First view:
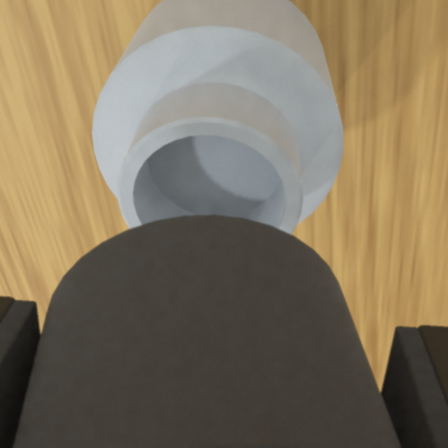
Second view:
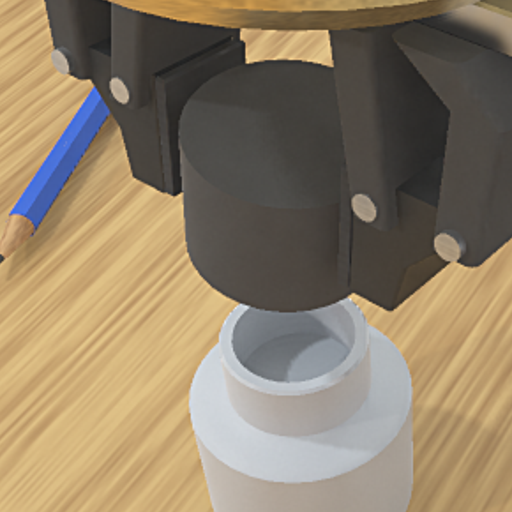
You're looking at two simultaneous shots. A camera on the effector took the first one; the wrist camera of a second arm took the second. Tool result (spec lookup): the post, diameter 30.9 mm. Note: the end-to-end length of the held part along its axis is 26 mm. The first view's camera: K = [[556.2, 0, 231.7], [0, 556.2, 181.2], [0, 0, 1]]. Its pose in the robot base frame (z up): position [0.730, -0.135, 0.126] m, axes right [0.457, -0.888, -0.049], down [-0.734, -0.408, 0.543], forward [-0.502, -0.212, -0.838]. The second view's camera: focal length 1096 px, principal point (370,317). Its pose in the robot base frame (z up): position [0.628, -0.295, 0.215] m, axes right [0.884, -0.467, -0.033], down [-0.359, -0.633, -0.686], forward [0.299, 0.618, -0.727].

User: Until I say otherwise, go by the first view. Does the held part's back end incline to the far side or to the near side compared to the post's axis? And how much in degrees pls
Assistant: near side, 1°
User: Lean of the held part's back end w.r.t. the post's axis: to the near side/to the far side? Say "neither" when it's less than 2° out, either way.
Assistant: neither
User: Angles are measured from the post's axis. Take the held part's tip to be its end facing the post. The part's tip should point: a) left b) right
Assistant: b
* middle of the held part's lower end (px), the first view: (198,332)
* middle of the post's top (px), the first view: (209,202)
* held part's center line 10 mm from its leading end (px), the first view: (203,403)
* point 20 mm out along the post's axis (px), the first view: (196,288)
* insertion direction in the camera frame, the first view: [0.05, -0.54, 0.84]
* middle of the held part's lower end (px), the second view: (285,236)
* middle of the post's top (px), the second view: (293,334)
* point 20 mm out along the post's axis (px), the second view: (284,263)
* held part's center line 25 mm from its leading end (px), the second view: (289,134)
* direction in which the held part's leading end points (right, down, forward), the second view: [-0.09, 0.62, 0.78]
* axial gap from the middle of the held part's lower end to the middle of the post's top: 27.7 mm
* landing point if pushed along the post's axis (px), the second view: (297,337)
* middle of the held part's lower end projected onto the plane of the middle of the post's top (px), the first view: (215,203)
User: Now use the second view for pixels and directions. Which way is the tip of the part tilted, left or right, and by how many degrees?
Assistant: Left, 6 degrees
